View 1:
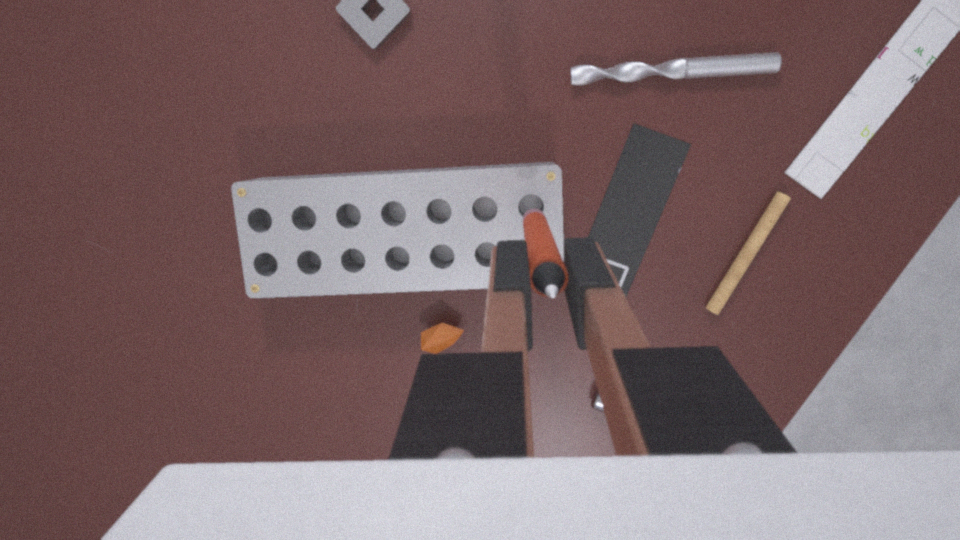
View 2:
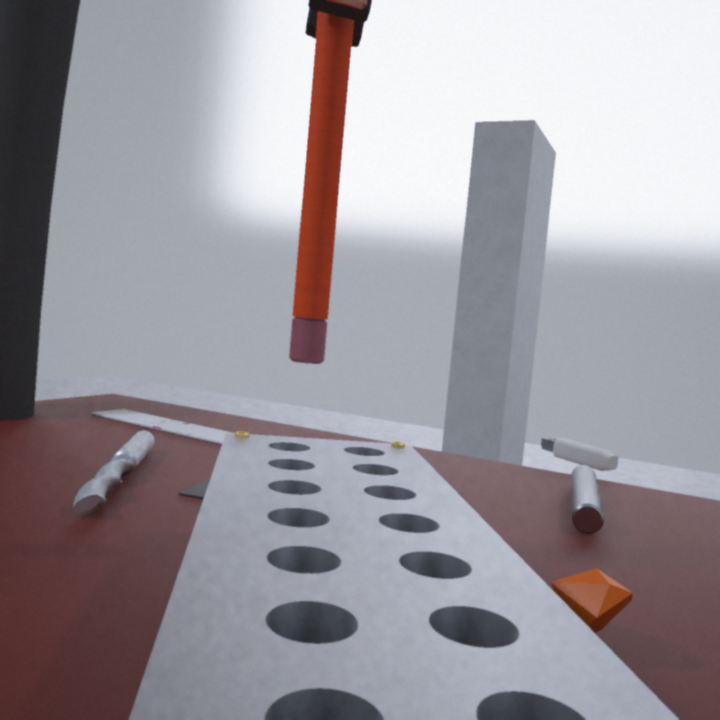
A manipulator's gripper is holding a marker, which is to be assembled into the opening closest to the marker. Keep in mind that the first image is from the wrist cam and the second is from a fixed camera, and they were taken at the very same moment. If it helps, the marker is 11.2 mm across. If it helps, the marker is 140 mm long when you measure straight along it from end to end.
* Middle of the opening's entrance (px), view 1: [531, 207]
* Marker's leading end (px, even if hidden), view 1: [534, 220]
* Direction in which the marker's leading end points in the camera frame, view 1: [0.05, -0.22, 0.97]
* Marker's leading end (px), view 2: [306, 362]
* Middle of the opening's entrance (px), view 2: [289, 446]
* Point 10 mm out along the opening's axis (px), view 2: [292, 415]
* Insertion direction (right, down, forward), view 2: [-0.09, 0.99, 0.07]
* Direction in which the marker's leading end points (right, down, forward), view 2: [-0.09, 0.99, 0.07]
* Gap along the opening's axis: 27 mm
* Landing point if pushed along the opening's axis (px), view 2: [299, 446]
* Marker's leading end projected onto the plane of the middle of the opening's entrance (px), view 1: [532, 212]
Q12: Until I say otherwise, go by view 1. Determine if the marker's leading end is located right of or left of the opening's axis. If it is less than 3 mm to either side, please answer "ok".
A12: ok
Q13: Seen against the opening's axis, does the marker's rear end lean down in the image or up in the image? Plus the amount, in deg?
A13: 0 degrees
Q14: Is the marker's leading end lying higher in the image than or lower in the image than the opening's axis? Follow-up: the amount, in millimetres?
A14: 3 mm lower
